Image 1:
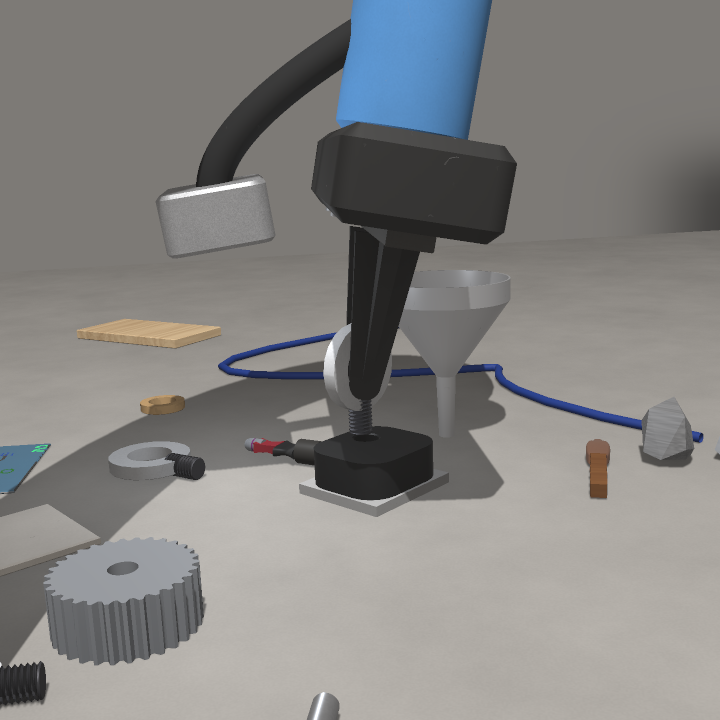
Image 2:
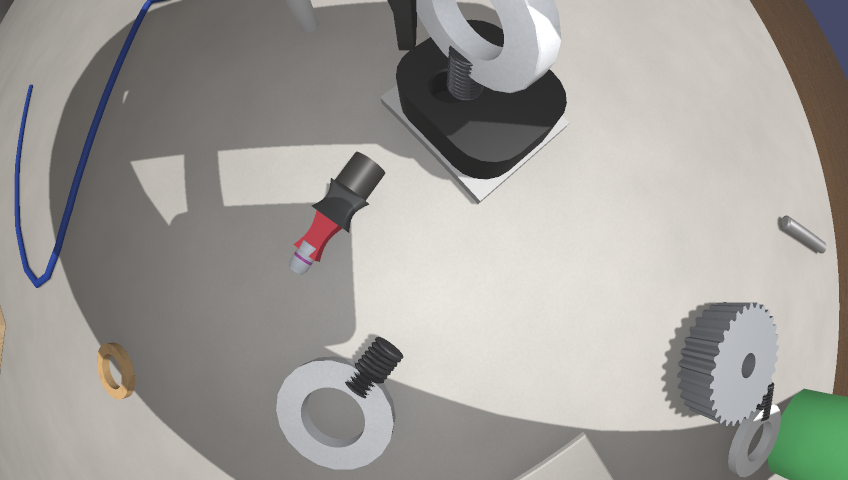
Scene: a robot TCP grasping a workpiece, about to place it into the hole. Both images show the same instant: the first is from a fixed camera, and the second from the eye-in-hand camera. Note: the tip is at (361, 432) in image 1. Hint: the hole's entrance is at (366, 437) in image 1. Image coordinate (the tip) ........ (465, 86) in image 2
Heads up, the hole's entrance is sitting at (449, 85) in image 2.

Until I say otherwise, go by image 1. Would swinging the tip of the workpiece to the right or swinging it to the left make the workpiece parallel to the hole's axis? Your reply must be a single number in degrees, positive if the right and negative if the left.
0
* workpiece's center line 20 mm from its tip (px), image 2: (472, 37)
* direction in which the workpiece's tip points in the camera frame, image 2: [0.02, 0.13, 0.99]
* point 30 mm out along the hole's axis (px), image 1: (363, 368)
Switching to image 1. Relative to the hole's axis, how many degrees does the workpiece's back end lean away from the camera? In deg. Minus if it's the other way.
0
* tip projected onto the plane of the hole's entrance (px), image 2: (463, 93)
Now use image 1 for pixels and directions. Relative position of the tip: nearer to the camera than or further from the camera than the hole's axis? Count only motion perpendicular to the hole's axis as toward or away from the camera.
nearer
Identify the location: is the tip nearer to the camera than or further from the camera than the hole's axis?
nearer
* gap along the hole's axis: 3.6 mm
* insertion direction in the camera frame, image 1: [0.04, 0.97, 0.22]
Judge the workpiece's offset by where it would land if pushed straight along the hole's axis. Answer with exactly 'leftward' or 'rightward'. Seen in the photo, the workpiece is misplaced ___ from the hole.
leftward
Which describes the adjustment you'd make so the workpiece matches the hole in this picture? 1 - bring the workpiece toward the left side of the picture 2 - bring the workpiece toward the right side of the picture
2
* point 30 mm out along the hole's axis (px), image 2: (456, 8)
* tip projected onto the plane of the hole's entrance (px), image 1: (361, 440)
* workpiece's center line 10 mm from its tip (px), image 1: (360, 409)
